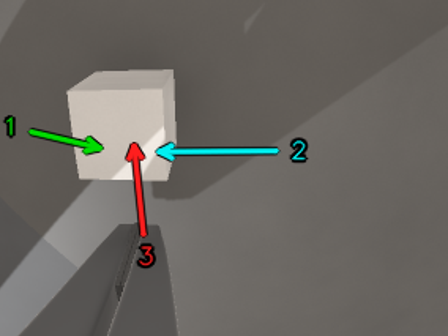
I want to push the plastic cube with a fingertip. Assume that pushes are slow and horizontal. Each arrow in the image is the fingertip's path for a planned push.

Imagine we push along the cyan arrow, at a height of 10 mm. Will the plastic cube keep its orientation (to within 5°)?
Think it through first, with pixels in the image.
The push goes from (276, 150) to (159, 151).
In the image, it goes mostly left.
The center of mass is at (127, 121).
The push's line passes below the center of mass.
Pushing left, below the center of mass, turns it clockwise.
Answer: No
